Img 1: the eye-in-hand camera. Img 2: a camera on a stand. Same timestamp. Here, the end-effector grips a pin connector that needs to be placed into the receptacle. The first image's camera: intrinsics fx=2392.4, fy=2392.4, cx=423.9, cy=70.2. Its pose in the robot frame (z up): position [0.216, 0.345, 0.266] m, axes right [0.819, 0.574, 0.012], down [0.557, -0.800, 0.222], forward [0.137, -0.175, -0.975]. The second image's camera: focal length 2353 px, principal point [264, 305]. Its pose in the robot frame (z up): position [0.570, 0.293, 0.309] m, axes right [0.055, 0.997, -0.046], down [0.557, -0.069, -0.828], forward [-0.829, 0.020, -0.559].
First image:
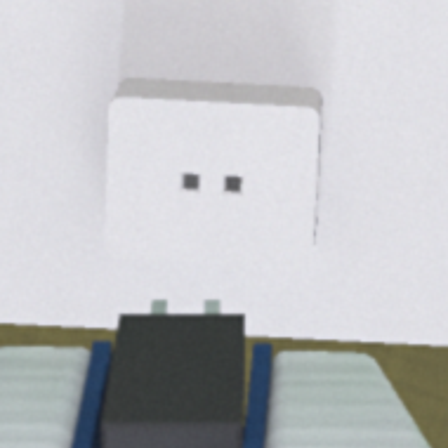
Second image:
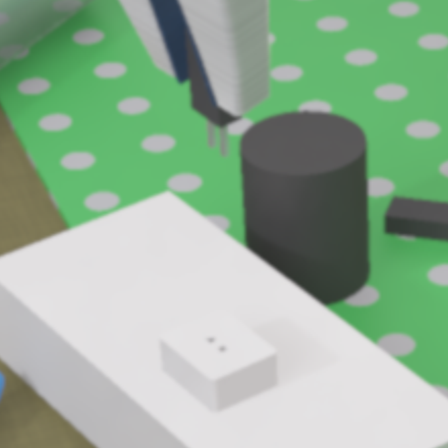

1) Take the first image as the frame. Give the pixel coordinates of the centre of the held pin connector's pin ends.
[186, 306]
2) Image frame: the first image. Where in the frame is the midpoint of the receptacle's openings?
[211, 183]
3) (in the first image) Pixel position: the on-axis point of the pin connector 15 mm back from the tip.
[178, 392]
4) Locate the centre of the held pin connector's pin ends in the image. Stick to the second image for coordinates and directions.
[218, 150]
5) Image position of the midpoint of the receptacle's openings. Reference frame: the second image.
[217, 343]
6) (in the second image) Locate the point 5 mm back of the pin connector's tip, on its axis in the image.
[217, 125]
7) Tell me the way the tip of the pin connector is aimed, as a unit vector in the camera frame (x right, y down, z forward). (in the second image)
[0.04, 0.79, 0.61]
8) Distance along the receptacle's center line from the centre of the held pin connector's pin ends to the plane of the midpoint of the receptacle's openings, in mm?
38.5 mm
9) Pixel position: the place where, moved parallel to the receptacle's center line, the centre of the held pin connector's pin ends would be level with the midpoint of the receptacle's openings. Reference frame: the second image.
[231, 341]
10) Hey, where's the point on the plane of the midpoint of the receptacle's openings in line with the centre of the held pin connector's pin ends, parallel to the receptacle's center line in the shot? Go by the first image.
[225, 158]
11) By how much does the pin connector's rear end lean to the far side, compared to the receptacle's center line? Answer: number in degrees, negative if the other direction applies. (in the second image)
-4
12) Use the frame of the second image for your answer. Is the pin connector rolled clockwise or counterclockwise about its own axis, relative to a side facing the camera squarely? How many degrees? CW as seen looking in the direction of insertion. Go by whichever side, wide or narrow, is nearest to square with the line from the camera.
Can't tell exactly from this view: probably between 16 deg counterclockwise and 48 deg counterclockwise. I'd look again from closer, or from another side.
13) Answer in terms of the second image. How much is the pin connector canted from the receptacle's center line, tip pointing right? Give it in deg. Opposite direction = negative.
0
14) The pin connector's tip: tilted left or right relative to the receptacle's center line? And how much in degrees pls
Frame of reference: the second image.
0 deg
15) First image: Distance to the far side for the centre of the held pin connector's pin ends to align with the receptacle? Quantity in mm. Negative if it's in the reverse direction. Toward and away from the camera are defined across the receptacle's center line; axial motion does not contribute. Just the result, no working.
+2.4
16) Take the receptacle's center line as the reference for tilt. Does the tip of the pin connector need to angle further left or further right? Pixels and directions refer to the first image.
Further right
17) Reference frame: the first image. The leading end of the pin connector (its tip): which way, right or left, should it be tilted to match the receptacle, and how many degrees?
Right, 3°
